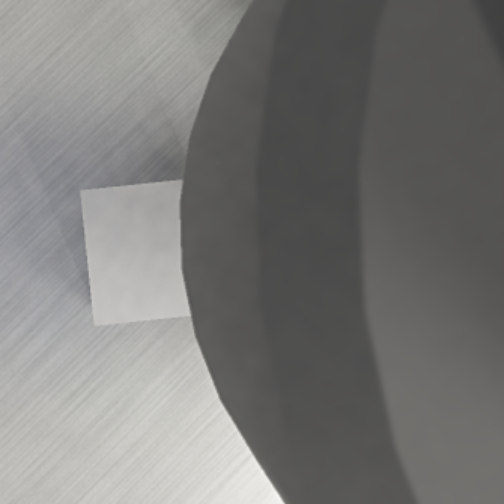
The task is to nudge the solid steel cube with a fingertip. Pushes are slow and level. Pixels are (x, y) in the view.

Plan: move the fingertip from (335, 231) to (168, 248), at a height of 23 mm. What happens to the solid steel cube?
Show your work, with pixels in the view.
In the view, it goes mostly left.
The center of mass is at (150, 249).
The push's line passes through the center of mass.
Pushing left, through the center of mass, slides it with almost no turn.
Answer: It slides along with almost no turn.
